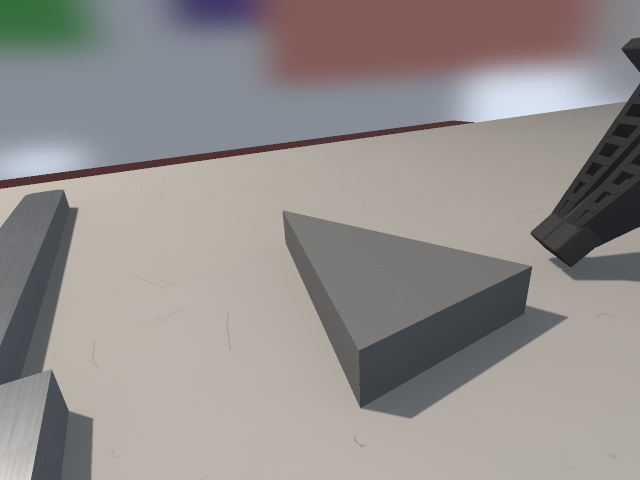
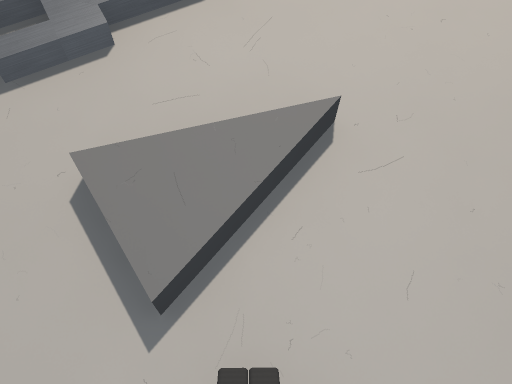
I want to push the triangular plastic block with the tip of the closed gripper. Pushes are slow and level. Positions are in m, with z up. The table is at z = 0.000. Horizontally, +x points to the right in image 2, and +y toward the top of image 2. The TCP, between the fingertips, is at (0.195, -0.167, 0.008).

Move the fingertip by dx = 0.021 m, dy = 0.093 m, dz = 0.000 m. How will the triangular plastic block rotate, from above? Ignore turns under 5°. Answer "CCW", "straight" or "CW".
CCW

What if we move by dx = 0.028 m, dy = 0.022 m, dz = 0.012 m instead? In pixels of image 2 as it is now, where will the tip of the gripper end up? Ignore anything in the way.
(343, 300)

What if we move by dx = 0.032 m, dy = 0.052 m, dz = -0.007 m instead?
(337, 232)
